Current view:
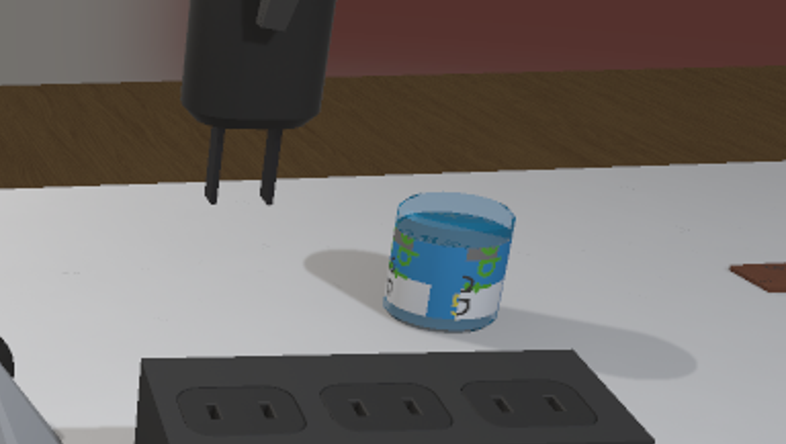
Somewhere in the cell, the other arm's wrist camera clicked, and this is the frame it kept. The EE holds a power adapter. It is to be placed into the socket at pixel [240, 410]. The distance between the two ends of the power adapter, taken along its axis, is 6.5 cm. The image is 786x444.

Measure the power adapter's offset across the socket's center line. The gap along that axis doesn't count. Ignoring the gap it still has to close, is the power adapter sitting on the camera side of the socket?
No
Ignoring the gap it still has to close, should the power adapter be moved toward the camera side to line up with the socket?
Yes
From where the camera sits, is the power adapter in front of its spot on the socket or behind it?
behind
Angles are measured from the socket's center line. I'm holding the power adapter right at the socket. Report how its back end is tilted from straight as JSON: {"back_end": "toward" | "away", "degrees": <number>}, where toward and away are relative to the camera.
{"back_end": "away", "degrees": 4}
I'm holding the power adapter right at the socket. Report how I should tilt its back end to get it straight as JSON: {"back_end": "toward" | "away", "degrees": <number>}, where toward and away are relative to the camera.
{"back_end": "toward", "degrees": 4}
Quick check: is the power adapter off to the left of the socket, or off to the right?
It's off to the left.
